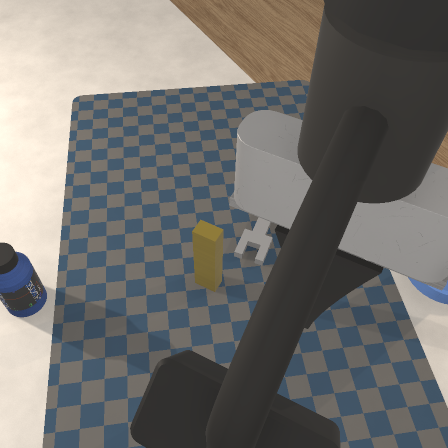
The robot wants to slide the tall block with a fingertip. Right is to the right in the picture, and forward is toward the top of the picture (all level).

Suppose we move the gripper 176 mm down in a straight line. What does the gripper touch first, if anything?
Nothing
